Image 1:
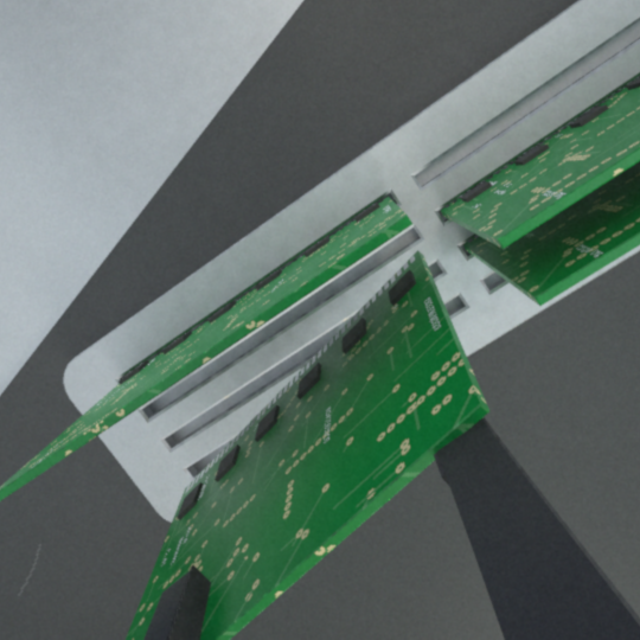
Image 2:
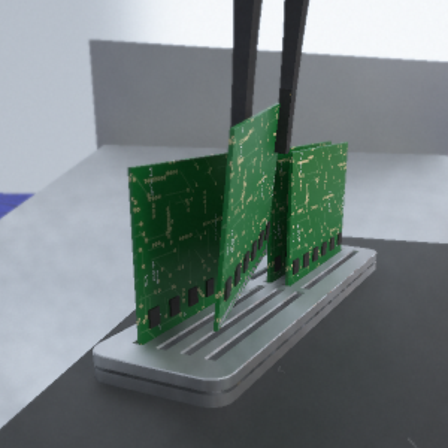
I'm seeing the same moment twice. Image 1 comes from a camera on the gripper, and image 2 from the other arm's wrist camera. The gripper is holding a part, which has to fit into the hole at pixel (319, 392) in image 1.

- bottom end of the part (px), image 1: (294, 380)
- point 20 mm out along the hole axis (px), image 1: (313, 421)
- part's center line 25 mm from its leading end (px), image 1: (284, 436)
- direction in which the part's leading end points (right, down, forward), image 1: [0.07, -0.34, 0.94]
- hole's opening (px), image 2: (262, 320)
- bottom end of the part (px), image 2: (243, 286)
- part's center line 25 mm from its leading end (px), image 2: (249, 229)
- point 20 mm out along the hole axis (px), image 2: (263, 274)
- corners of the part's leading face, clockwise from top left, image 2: (261, 254), (264, 255), (219, 329), (214, 328)
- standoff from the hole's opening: 13 mm
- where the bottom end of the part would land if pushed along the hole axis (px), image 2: (243, 316)
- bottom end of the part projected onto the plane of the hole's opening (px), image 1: (300, 364)
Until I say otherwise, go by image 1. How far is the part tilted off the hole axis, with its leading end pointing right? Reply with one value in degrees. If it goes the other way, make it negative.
-3
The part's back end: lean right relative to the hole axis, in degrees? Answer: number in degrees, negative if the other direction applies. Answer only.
+3
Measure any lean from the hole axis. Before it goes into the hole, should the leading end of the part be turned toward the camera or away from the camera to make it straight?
away
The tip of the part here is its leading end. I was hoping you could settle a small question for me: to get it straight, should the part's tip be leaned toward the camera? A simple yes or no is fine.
No
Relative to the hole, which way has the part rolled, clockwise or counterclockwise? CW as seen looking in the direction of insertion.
counterclockwise
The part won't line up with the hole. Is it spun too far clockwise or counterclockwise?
It's spun 14° too far counterclockwise.
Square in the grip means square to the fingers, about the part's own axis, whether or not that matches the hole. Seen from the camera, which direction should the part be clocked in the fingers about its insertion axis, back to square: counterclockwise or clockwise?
clockwise
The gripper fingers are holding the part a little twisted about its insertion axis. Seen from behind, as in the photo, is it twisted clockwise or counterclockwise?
Counterclockwise
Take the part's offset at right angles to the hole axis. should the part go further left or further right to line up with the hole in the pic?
further right
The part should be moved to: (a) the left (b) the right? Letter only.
b
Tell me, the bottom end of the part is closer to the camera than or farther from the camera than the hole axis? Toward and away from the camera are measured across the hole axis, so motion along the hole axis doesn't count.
closer
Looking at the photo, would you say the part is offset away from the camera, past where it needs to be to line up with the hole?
No
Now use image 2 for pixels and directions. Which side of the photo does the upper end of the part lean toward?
The right.
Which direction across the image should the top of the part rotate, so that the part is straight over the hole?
Left
